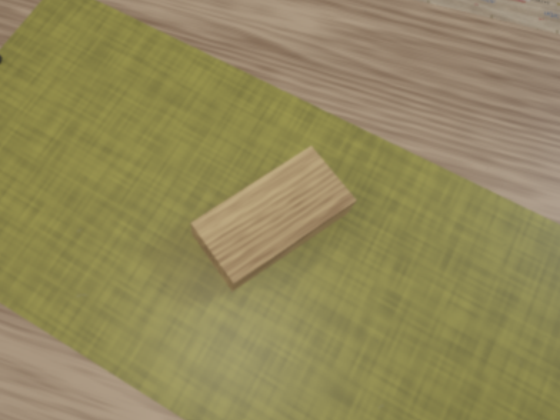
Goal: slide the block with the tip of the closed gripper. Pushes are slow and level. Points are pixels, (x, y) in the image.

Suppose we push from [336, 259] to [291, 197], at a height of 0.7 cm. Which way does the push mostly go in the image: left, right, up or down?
up

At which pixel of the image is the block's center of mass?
[272, 217]

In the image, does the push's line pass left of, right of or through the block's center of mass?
Right of it

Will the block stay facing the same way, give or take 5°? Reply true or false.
false
